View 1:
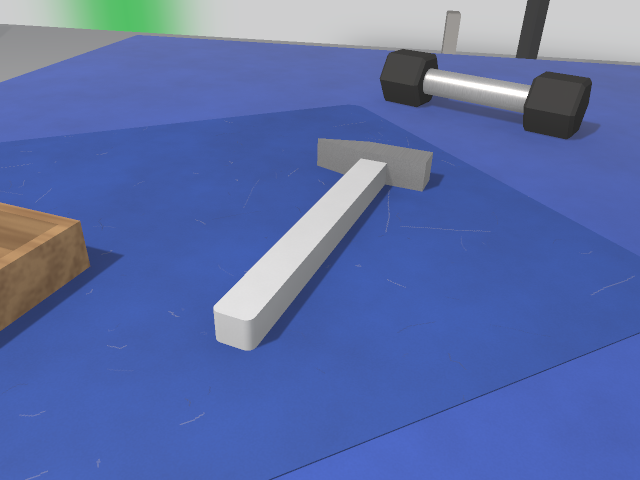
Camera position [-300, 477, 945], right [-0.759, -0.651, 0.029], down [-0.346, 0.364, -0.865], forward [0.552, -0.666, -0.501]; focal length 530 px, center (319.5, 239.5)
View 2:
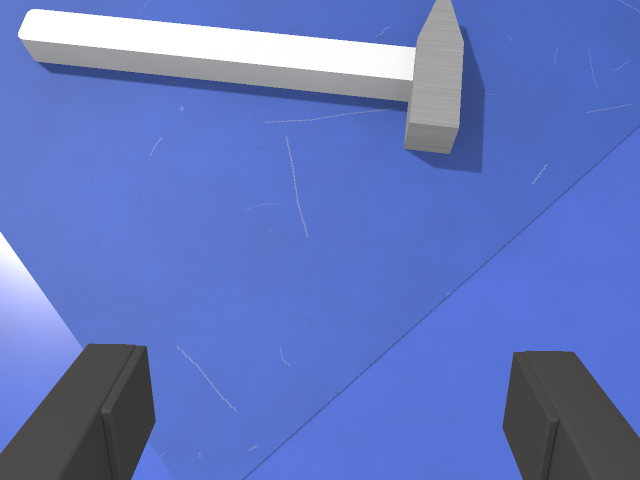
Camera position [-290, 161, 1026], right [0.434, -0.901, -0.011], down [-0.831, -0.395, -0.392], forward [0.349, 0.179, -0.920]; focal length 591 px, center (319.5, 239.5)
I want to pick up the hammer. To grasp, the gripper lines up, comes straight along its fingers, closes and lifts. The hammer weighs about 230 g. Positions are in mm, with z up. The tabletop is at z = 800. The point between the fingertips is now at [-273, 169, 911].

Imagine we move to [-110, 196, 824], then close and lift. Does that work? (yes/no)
yes
